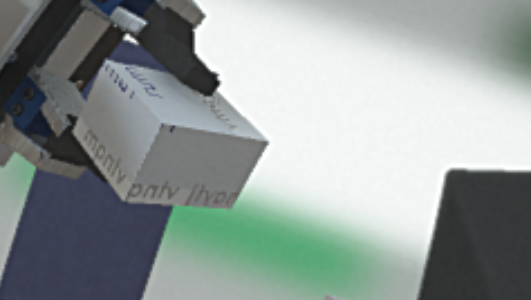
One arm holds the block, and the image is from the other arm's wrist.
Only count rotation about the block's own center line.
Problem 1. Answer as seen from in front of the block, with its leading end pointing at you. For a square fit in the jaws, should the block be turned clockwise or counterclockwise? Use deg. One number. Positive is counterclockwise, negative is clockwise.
-16
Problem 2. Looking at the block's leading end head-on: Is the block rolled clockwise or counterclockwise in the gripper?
counterclockwise
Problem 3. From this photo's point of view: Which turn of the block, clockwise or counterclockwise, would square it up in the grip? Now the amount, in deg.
clockwise, 16 degrees
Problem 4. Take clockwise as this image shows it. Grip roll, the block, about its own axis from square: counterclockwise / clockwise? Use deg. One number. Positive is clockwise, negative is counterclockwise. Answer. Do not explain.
-16
